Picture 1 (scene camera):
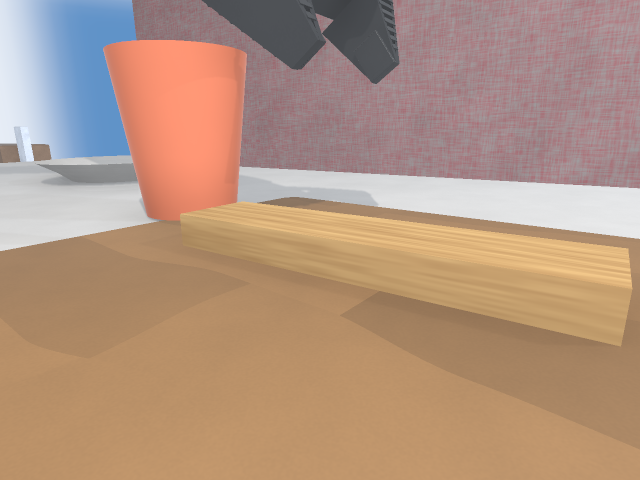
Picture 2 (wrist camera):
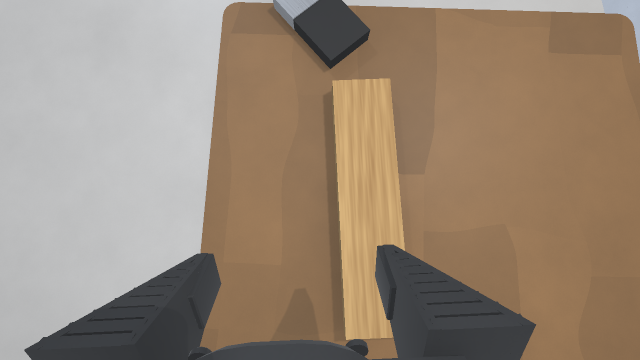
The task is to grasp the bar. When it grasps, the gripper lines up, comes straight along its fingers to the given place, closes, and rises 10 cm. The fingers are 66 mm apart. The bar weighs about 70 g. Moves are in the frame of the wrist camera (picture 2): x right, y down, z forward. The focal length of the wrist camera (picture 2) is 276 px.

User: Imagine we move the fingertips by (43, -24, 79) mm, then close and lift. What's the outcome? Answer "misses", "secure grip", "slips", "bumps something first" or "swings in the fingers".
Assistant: secure grip
